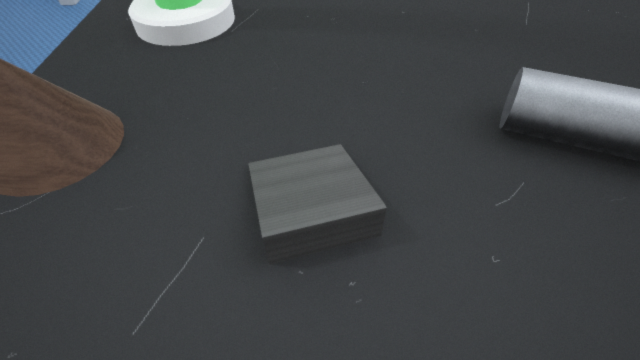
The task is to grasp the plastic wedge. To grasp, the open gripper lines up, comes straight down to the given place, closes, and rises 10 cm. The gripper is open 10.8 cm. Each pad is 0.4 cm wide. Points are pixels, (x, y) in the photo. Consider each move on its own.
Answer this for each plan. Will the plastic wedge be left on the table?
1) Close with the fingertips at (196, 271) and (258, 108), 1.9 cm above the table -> Yes.
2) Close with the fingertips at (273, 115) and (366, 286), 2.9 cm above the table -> Yes.
